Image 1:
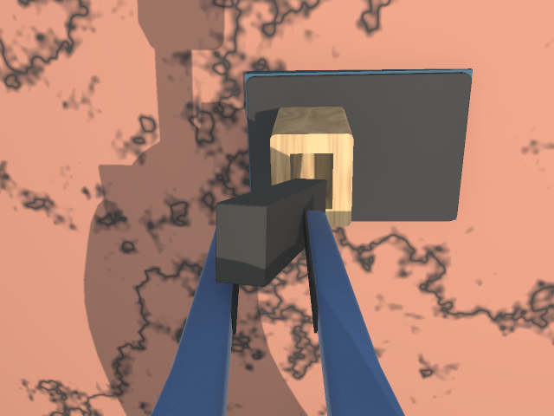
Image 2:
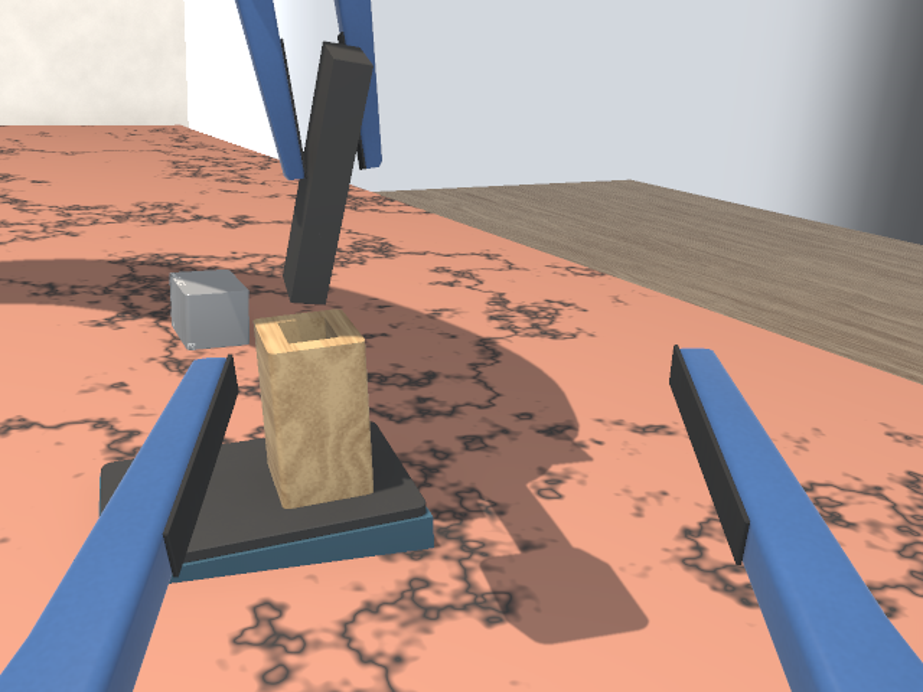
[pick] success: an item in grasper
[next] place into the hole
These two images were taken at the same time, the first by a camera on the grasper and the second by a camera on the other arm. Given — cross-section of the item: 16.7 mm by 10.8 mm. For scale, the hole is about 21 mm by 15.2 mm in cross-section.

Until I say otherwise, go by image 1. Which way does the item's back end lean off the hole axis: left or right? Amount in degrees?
11° left
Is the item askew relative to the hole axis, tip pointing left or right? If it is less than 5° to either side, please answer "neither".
Right
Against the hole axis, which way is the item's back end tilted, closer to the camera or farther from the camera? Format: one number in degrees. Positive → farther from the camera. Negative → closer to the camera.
-14
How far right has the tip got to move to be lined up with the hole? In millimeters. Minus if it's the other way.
0.5
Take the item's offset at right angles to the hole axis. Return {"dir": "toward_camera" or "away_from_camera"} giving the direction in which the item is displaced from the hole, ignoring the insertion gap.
{"dir": "away_from_camera"}
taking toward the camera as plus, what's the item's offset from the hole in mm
-3.8 mm
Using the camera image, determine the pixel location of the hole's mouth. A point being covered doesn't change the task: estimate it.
(311, 181)
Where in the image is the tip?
(310, 203)
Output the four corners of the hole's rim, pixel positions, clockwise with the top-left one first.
(290, 153), (333, 153), (332, 209), (290, 209)
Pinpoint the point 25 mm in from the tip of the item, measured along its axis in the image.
(293, 213)
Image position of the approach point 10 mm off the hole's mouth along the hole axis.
(311, 191)
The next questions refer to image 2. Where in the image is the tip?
(303, 290)
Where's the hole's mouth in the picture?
(307, 329)
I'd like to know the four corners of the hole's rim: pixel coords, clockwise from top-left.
(277, 322), (324, 317), (338, 337), (288, 343)
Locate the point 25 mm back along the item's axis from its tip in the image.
(317, 217)
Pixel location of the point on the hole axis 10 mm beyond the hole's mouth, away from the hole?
(304, 299)
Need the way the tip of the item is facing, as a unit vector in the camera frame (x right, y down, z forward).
[-0.24, 0.84, 0.48]
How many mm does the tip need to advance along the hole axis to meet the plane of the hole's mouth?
11.5 mm
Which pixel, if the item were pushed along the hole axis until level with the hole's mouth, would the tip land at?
(306, 326)
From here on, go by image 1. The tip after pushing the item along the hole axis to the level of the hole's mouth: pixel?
(310, 192)
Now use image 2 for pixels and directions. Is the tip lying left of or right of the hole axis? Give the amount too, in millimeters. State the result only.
0.1 mm left
